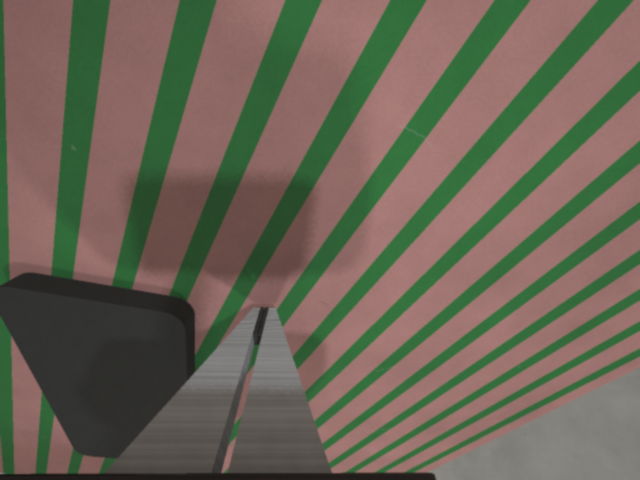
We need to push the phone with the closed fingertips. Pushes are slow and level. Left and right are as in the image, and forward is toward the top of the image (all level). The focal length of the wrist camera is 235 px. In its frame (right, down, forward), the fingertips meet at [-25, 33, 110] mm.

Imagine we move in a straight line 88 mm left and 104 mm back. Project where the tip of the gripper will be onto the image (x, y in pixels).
[151, 424]

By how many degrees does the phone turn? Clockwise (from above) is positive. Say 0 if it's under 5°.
12

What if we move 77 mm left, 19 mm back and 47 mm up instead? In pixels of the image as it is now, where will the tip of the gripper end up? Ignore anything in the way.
[7, 461]

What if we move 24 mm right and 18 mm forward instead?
[316, 281]

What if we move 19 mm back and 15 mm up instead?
[263, 367]

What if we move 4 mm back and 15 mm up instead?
[259, 345]
